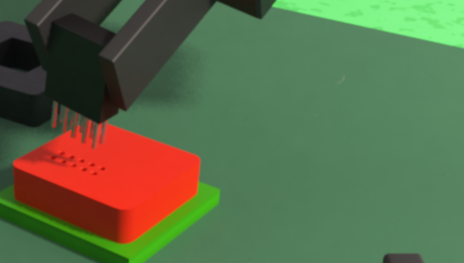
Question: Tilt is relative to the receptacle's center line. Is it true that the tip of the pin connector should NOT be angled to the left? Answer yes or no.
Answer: yes
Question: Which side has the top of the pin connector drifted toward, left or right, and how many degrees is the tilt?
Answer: Right, 5.4°
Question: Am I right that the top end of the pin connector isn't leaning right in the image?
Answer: No
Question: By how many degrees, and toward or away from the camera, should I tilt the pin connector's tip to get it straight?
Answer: 6.3 degrees, toward the camera.
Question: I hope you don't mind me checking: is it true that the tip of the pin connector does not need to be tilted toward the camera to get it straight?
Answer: No
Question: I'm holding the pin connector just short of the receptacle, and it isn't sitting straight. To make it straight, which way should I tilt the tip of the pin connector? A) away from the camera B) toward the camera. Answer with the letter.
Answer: B
